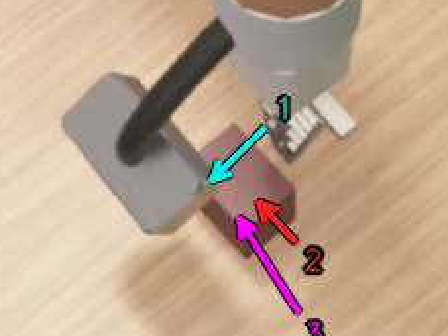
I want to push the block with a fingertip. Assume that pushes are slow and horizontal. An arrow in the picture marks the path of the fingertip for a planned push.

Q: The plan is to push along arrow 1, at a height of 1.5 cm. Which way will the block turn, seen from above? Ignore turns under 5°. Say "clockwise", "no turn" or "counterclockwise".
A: counterclockwise
